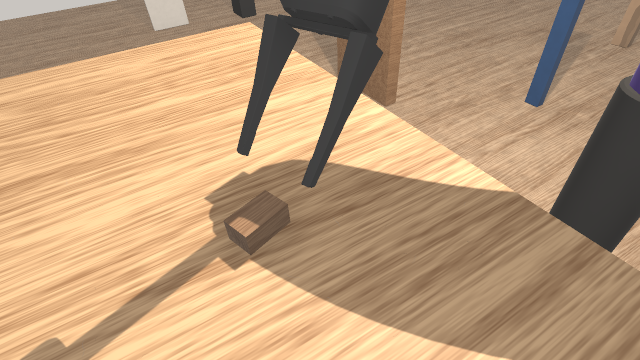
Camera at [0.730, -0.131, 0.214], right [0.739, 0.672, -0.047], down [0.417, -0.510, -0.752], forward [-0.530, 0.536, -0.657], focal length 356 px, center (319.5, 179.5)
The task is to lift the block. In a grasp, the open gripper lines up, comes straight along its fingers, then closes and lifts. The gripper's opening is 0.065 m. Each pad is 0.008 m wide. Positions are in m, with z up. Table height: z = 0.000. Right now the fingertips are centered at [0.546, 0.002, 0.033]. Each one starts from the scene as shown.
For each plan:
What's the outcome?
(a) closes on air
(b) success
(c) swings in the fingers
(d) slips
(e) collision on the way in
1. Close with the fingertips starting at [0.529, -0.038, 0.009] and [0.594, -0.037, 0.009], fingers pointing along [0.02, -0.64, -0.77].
b
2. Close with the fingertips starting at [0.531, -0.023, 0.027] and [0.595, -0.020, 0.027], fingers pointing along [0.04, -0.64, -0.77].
a
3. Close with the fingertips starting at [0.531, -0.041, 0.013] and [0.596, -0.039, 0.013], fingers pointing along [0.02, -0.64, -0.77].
b
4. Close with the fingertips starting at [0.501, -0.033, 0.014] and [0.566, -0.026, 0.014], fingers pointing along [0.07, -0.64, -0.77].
e
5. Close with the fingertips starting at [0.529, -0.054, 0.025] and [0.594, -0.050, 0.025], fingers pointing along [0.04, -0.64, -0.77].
a
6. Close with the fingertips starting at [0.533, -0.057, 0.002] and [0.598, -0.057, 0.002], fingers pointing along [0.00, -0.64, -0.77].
e
